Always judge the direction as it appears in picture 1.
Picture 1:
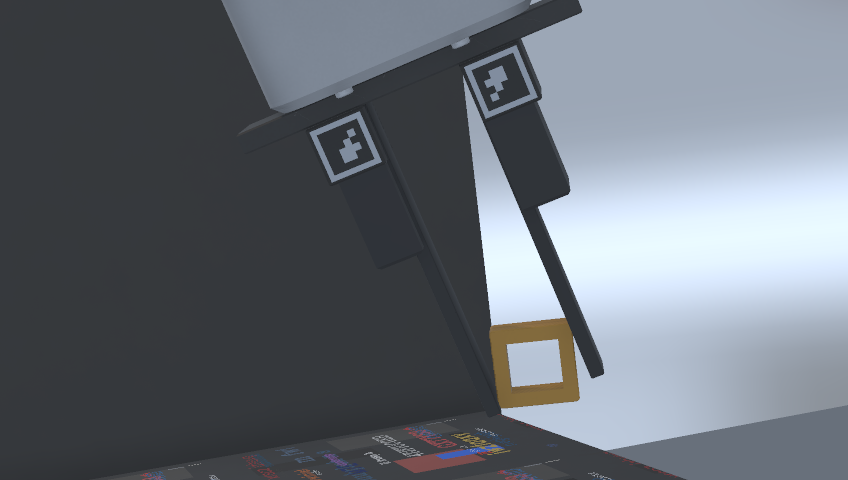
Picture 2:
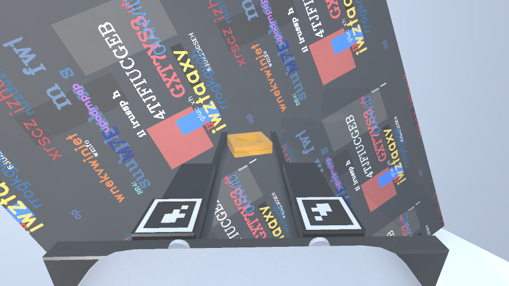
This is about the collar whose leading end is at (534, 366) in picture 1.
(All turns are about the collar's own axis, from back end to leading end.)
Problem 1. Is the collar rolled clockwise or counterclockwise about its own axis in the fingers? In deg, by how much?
Clockwise, 16°

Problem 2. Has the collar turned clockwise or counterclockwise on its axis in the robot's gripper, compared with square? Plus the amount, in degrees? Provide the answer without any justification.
Clockwise, 16°
